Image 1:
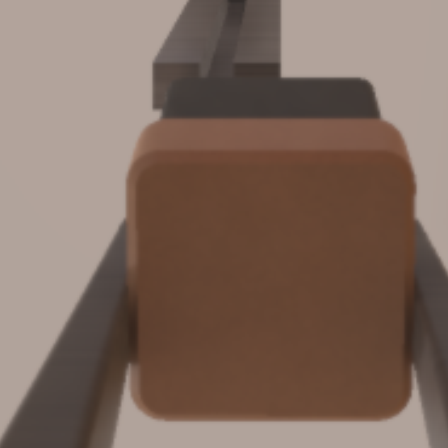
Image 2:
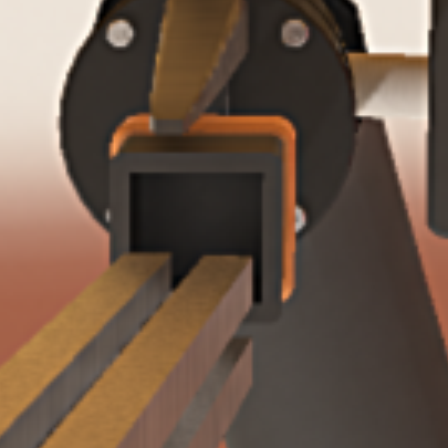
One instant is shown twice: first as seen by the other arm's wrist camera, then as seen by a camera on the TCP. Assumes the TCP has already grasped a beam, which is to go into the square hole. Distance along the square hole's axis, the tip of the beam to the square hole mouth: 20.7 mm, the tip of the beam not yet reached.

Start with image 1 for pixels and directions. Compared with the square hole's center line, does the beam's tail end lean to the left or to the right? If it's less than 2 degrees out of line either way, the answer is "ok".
ok
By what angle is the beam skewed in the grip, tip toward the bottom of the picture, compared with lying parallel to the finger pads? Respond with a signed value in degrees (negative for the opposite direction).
-14
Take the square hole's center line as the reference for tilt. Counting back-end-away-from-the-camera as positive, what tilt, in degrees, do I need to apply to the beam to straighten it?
-5 degrees
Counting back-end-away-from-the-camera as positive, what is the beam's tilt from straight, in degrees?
5 degrees
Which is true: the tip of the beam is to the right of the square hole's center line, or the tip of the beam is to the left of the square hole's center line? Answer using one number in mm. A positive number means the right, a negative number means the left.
-6.3
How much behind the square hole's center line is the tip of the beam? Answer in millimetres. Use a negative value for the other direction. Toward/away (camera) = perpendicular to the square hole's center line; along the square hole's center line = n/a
0.4
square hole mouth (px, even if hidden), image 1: (270, 177)
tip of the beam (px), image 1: (216, 126)
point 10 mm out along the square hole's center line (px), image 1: (270, 151)
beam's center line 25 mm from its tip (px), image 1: (224, 93)
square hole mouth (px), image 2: (195, 238)
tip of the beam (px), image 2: (187, 318)
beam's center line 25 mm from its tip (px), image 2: (155, 360)
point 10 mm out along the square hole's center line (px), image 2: (192, 250)
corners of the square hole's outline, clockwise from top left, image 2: (129, 172), (263, 173), (261, 304), (129, 302)
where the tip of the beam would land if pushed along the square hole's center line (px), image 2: (195, 287)
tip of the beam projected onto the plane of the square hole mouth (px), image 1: (210, 178)
